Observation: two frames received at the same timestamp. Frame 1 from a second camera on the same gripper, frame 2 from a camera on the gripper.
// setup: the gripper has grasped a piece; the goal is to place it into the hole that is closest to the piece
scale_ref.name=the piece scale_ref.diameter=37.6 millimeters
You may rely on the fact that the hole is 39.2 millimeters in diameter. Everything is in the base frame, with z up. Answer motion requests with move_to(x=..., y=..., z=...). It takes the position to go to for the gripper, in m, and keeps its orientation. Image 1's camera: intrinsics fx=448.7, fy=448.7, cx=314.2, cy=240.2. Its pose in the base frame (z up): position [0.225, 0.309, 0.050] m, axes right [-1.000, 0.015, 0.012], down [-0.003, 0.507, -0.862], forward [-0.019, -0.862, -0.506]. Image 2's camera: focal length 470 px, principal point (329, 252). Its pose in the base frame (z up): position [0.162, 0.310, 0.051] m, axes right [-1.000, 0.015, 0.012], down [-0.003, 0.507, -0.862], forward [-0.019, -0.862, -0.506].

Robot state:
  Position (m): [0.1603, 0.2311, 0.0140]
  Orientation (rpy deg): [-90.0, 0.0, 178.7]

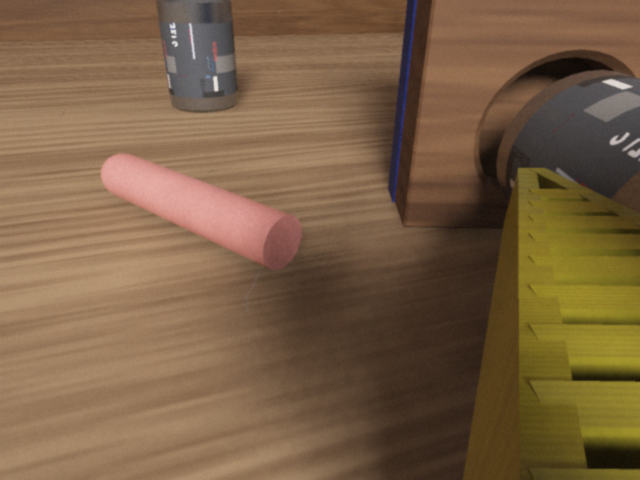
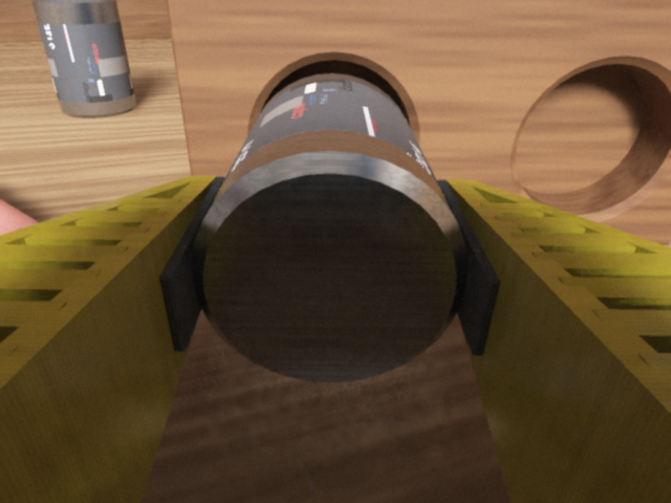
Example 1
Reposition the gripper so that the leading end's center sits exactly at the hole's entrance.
move_to(x=0.1596, y=0.2218, z=0.0140)
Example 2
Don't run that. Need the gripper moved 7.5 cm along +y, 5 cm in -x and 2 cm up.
move_to(x=0.1103, y=0.3061, z=0.0340)
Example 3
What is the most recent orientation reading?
[-90.0, 0.0, 178.7]
